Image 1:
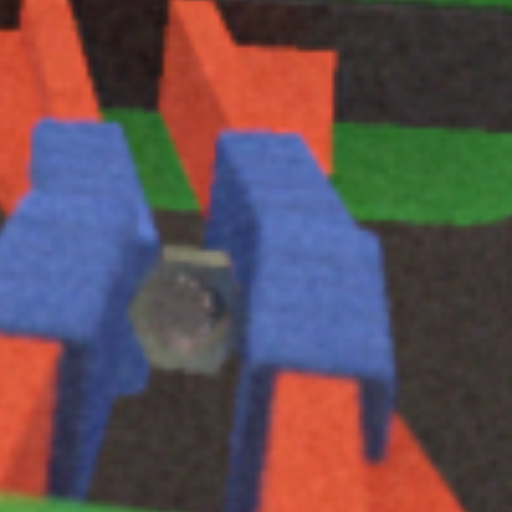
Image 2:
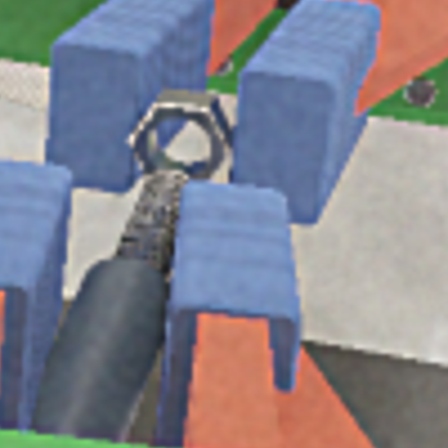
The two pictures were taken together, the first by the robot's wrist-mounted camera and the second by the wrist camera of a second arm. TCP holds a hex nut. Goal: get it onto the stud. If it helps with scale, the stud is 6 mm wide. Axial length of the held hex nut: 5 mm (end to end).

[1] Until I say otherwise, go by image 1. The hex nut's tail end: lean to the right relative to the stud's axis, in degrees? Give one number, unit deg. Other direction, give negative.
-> 2
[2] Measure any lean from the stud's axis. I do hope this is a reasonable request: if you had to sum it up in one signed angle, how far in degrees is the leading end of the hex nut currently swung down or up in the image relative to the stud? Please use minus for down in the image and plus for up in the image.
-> +19°
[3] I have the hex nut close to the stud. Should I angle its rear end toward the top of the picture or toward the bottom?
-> Top
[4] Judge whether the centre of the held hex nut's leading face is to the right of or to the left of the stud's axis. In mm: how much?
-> right, 1.0 mm
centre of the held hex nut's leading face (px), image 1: [188, 300]
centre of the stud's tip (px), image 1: [179, 310]
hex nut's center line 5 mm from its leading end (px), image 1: [189, 316]
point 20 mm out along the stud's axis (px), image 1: [172, 300]
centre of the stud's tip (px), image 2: [172, 190]
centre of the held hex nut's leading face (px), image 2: [179, 148]
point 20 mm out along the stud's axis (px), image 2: [218, 80]
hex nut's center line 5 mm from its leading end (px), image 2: [186, 133]
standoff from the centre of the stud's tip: 6.0 mm
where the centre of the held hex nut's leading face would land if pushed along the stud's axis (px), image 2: [164, 183]
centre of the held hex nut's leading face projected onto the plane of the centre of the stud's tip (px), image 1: [189, 303]
